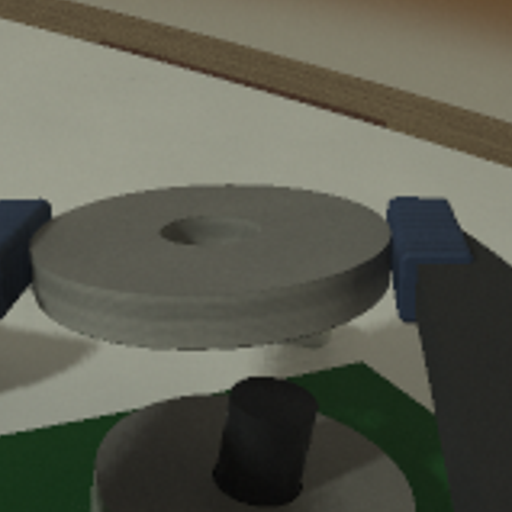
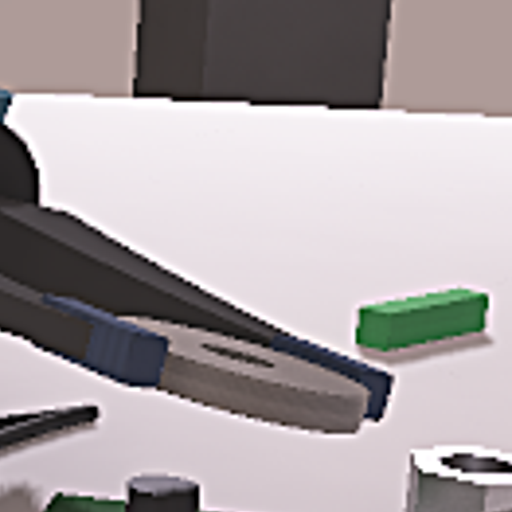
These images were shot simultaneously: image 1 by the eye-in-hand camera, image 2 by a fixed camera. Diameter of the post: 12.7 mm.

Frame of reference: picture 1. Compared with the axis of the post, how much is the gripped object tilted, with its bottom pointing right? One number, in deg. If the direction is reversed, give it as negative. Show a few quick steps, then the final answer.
Bottom at (212, 278)
10 mm back along its center line: (209, 207)
If it were straight, that would be at (223, 209)
The difference has a component of 15.0 px left
At about 7.51 px/mm, that's 15.0 / 7.51 = 2.0 mm
Its top leans asin(2.0 / 10) = 12° that way, so its bottom points right
=> 12
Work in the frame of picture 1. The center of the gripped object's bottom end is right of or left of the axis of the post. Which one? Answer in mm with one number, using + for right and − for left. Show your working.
Bottom at (212, 278), post at (274, 399)
Gap along the axis ≈ 15.8 mm
Pushed straight on, it lands at (195, 377)
Its miss has a component of 81.6 px left
Scale that way ≈ 7.02 px/mm
Offset = 81.6 / 7.02 = 11.6 mm
=> -11.6
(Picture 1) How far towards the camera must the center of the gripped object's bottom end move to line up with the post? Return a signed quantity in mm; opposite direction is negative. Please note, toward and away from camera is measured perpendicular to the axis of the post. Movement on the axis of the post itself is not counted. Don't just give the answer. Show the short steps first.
Picture 1: bottom at (212, 278), post at (274, 399)
Picture 2: bottom at (227, 393), post at (163, 485)
Let g be the gap along the axis, d the offset away from picture 1's camera, and s the offset to the right in picture 1
s ≈ -11.6 mm
In picture 1 it looks 14.4 mm out along the axis: 0.86 g + 0.5 d + 0.02 s = 14.4
In picture 2 it looks 17.0 mm out along the axis: 0.96 g - 0.2 d - 0.18 s = 17.0
Solving: g = 15.9 mm, d = 1.9 mm
=> 1.9
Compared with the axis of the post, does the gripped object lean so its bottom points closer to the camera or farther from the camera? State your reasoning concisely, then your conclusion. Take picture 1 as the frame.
Bottom at (212, 278)
10 mm back along its center line: (209, 207)
If it were straight, that would be at (223, 209)
The difference has a component of 1.2 px farther from the camera
At about 2.57 px/mm, that's 1.2 / 2.57 = 0.5 mm
Its top leans asin(0.5 / 10) = 3° that way, so its bottom points closer to the camera
=> closer
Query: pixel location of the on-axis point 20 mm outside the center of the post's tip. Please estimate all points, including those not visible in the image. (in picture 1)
(301, 271)
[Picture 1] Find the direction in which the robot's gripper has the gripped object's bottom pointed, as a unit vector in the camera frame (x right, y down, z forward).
[0.00, 0.95, 0.32]
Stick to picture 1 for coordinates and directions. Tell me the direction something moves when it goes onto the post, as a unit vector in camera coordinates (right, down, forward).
[-0.20, 0.91, 0.36]
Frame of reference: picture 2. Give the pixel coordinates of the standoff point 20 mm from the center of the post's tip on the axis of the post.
(172, 373)
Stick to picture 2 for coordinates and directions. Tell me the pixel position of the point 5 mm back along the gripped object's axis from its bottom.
(234, 365)
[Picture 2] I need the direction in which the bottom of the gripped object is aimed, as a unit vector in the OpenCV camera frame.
[-0.27, 0.93, 0.24]
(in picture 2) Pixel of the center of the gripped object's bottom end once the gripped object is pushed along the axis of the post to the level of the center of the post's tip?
(220, 480)
